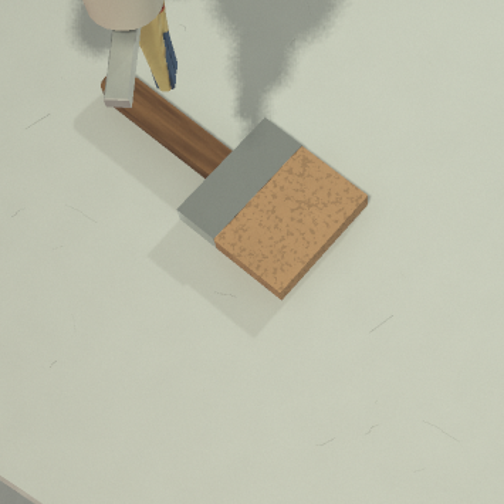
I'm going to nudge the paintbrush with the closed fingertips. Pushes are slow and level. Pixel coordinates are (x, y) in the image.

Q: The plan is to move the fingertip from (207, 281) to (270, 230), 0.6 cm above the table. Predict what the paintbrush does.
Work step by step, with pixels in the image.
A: In the image, it goes mostly right.
The center of mass is at (239, 181).
The push's line passes below the center of mass.
Pushing right, below the center of mass, turns it counterclockwise.
Answer: It slides, and turns counterclockwise by about 20° (seen from above).
